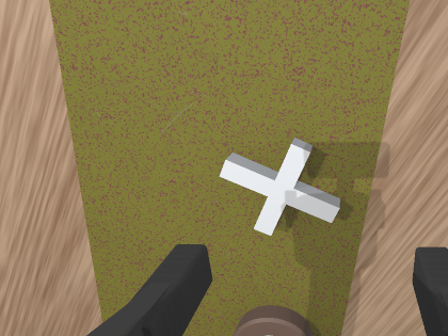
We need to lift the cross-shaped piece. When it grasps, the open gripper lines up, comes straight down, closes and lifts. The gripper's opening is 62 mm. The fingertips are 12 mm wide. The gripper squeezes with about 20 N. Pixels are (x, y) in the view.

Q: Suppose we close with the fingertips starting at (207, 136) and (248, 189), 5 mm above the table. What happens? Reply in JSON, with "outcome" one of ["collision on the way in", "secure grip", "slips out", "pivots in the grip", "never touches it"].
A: {"outcome": "slips out"}
